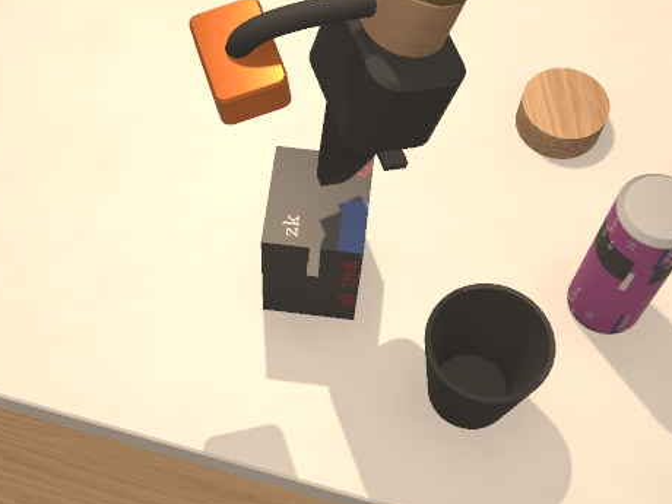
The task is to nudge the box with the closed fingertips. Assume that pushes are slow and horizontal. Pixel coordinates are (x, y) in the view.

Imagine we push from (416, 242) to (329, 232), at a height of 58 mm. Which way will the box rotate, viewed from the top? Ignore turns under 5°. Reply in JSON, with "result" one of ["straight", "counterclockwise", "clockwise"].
{"result": "straight"}
